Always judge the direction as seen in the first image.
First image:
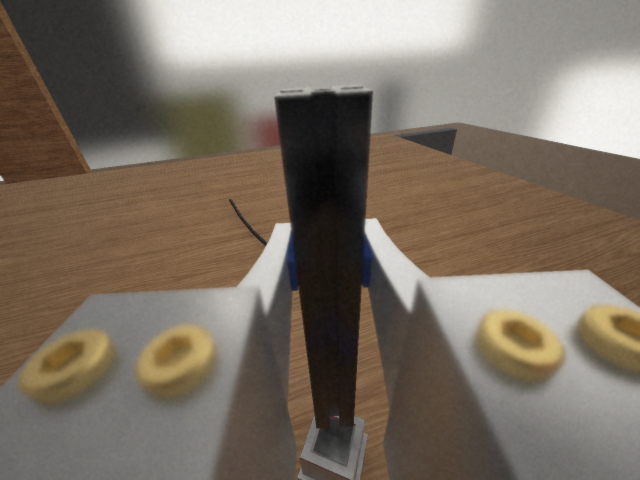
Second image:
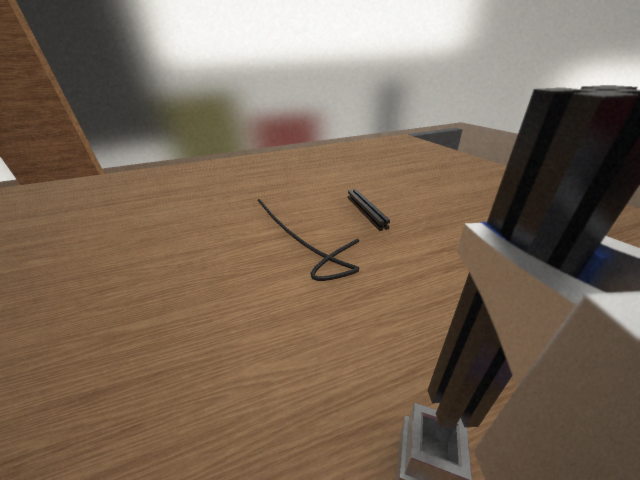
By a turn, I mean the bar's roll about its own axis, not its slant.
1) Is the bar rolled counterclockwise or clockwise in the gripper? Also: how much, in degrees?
0°

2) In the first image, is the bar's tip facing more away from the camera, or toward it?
away
